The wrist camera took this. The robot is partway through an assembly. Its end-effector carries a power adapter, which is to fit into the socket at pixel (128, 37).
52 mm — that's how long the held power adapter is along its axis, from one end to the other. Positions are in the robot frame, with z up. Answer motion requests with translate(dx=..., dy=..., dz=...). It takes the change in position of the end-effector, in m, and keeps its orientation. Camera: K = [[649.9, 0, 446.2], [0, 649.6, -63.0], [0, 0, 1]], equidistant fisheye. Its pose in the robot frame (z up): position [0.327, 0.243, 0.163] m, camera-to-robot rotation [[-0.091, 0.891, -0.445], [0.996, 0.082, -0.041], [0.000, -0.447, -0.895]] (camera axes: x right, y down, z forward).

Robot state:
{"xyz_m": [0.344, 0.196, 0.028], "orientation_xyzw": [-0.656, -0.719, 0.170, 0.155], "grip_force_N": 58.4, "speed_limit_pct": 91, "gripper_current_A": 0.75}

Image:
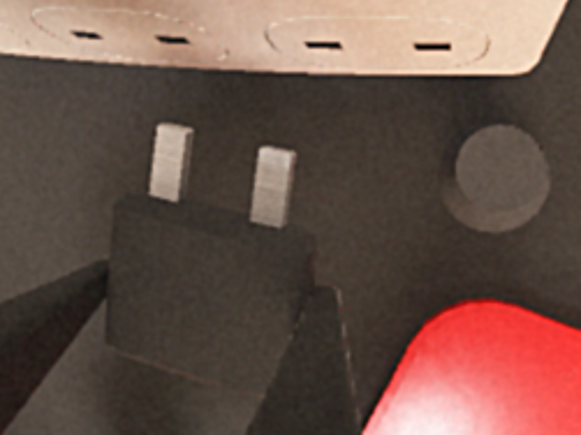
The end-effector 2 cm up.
translate(dx=0.000, dy=0.000, dz=0.020)
